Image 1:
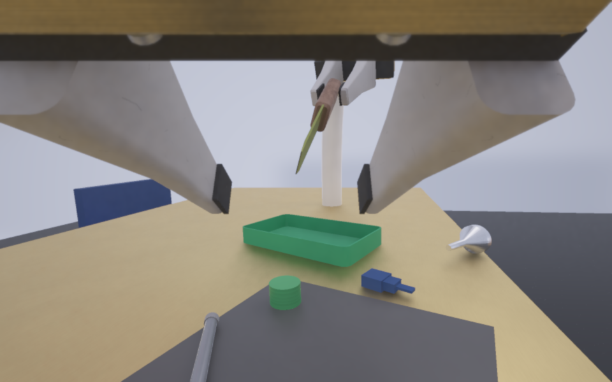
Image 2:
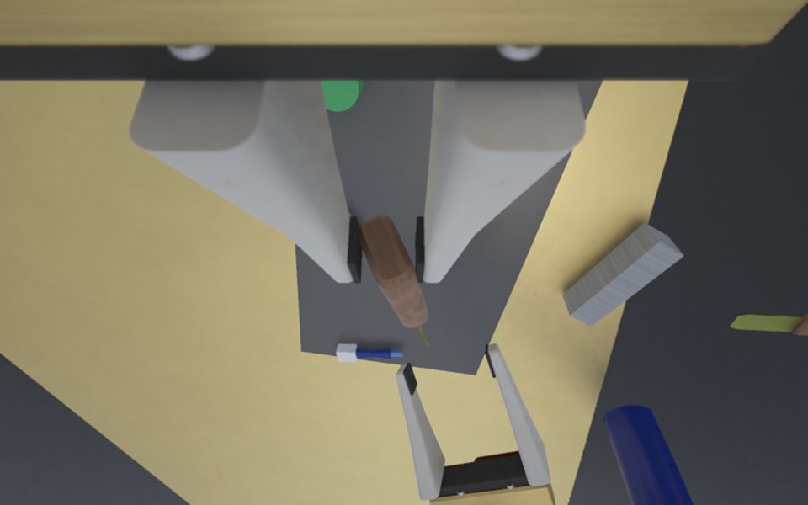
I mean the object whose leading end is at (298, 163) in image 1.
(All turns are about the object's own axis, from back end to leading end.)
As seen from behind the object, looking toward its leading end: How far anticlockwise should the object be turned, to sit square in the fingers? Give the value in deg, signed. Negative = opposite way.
-23
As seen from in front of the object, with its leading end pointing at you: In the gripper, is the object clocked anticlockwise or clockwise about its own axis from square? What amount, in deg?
Clockwise, 23°
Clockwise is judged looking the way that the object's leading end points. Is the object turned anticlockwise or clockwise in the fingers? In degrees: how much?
Anticlockwise, 23°
